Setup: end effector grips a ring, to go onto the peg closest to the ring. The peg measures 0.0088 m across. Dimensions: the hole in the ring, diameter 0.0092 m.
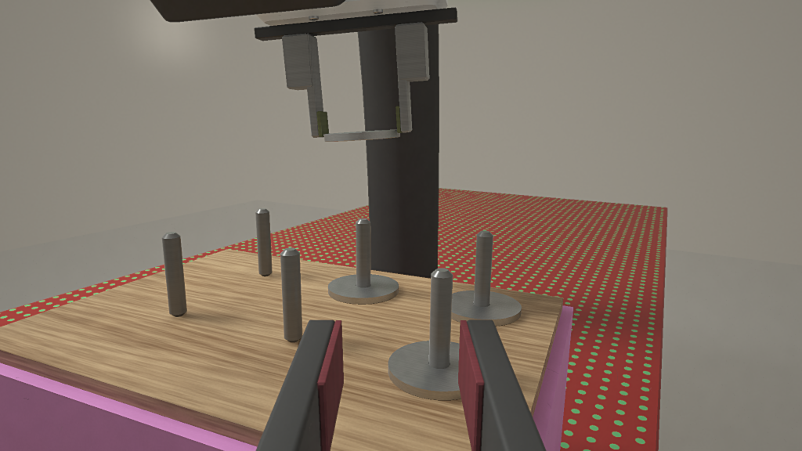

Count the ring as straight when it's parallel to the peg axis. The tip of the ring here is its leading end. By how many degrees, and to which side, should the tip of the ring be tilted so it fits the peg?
4° to the left

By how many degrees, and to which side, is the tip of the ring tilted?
4° to the right
